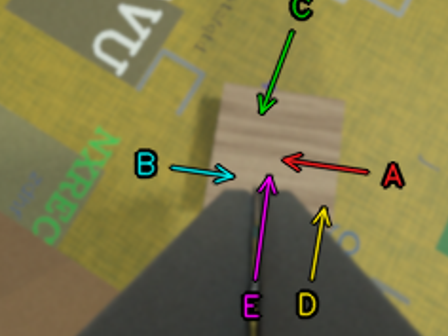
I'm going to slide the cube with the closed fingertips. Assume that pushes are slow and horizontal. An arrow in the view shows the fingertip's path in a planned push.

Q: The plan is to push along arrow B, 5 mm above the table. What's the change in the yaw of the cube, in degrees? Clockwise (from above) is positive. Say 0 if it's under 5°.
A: -30
